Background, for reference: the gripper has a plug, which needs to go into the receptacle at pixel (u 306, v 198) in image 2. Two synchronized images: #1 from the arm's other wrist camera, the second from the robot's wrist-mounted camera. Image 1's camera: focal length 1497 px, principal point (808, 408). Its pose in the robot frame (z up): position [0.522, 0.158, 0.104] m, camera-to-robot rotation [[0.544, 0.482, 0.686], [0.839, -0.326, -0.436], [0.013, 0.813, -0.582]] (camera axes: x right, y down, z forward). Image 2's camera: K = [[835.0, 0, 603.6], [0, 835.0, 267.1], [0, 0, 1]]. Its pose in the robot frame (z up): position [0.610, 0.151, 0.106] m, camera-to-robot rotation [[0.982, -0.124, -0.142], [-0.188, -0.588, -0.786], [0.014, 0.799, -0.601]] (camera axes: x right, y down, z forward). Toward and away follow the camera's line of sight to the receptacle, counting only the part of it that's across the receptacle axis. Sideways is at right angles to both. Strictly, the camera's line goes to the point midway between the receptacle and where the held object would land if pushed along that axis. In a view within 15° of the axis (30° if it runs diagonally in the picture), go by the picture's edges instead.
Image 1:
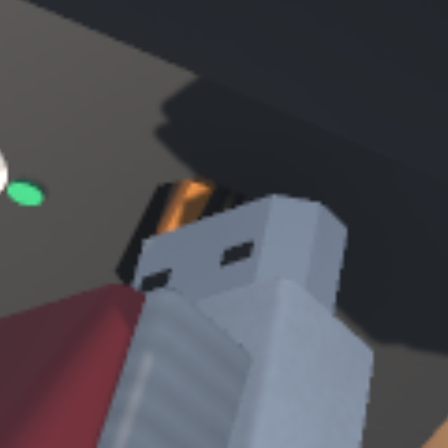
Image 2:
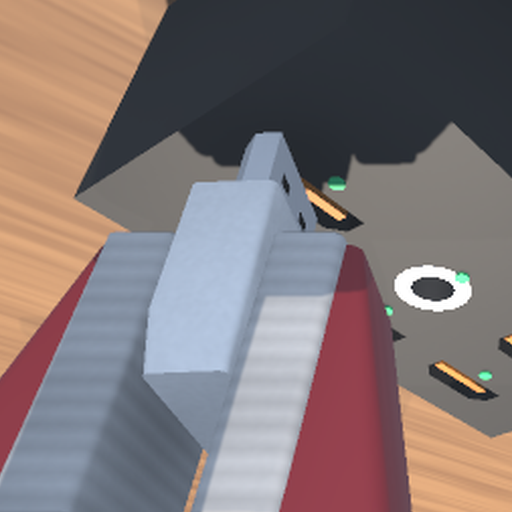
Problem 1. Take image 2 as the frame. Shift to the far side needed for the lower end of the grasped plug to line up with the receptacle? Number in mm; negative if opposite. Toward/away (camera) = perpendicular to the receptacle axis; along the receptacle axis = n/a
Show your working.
Image 2: tip at (281, 177), receptacle at (306, 198)
Image 1: tip at (233, 236), receptacle at (173, 244)
Let g be the gap along the axis, d the offset away from image 2's camera, and s the offset to the right in image 2
s ≈ -3.3 mm
In image 2 it looks -1.6 mm out along the axis: 0.78 g + 0.63 d + 0.01 s = -1.6
In image 1 it looks 3.1 mm across the axis (right is positive): -0.91 d + 0.43 s = 3.1
Solving: g = 2.0 mm, d = -5.0 mm
Answer: 5.0
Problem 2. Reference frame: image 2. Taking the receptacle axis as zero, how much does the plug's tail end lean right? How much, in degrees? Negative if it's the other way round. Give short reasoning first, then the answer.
Tip at (281, 177)
30 mm back along its center line: (218, 412)
If it were straight, that would be at (210, 415)
The difference has a component of 7.3 px right
At about 11.76 px/mm, that's 7.3 / 11.76 = 0.6 mm
Its tail end leans asin(0.6 / 30) = 1° that way, so its tip points left
Answer: 1
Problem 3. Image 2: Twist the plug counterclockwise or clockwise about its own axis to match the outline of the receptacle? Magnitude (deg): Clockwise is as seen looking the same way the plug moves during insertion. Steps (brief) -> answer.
Across its tip, its midline runs from (261, 178) to (300, 176)
Matched to the receptacle, that would run from (267, 185) to (294, 169)
So it's rolled about 33° clockwise
Answer: 33° counterclockwise
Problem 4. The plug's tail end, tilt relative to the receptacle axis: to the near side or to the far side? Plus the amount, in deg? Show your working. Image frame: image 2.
If it were straight, the plug would be seen about 50° from end-on
It's seen about 48° from end-on
Its tail end leans 50 - 48 = 2° to the near side, so its tip points to the far side
Answer: 2° to the near side
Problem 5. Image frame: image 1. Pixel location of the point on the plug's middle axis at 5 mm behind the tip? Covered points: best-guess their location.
(219, 298)
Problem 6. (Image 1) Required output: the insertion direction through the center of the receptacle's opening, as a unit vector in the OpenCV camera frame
[-0.01, -0.81, 0.58]
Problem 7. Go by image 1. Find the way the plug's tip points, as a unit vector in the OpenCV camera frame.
[-0.04, -0.83, 0.56]
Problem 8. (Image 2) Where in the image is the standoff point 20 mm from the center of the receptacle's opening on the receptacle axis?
(269, 339)
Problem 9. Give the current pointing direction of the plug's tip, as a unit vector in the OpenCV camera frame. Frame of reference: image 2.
[-0.05, -0.79, 0.62]
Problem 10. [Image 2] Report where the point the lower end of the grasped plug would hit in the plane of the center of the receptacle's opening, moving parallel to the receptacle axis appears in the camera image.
(284, 164)
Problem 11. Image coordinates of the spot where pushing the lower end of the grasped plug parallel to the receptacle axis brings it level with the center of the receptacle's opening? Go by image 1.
(239, 212)
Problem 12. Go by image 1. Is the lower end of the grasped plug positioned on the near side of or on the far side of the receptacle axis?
Near side
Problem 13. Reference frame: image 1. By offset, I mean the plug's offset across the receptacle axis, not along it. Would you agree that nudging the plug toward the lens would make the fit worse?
Yes
